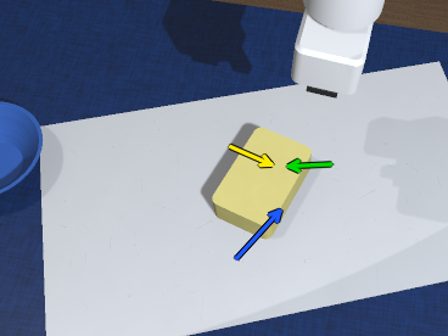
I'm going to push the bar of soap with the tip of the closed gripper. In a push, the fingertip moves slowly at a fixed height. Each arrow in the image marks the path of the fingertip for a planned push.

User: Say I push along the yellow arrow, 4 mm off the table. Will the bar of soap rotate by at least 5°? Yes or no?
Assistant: Yes
